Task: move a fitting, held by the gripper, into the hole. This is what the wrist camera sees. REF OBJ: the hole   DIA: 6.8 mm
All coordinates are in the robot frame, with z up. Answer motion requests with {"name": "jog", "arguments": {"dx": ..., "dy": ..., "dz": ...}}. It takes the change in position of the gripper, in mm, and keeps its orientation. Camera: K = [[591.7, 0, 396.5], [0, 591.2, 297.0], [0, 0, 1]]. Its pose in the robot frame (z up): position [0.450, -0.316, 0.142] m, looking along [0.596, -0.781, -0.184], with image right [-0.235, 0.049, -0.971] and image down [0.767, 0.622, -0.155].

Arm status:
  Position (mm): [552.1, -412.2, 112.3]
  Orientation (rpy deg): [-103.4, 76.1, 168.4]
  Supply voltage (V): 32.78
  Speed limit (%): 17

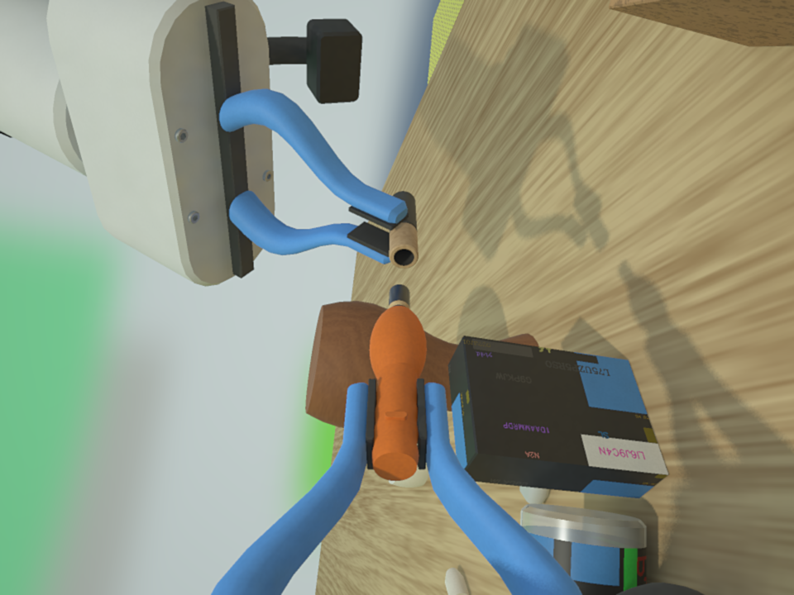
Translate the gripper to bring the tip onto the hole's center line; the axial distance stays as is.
{"name": "jog", "arguments": {"dx": 2.2, "dy": 0.1, "dz": -2.1}}

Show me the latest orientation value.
[-103.4, 76.1, 168.4]
